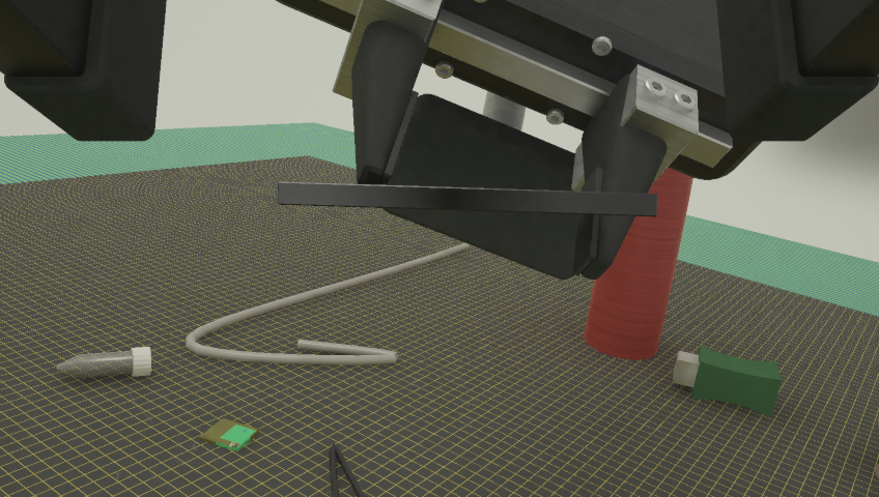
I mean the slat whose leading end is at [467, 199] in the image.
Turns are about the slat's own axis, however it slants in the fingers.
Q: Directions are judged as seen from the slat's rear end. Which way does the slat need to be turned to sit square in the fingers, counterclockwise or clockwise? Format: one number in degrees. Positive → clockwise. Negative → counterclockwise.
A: -20
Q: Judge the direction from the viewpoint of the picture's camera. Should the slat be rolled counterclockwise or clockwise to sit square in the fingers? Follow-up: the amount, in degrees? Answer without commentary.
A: Clockwise, 20 degrees
